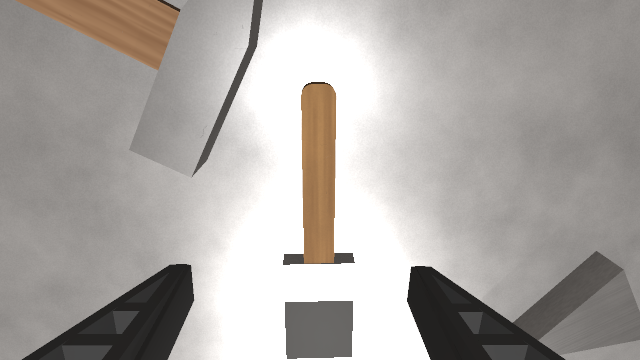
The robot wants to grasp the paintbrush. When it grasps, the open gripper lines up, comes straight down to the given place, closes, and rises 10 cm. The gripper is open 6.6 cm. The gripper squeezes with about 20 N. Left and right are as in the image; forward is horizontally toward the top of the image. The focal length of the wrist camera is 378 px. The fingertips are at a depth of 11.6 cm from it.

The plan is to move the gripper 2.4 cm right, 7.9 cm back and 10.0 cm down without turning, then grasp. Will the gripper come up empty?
Yes.
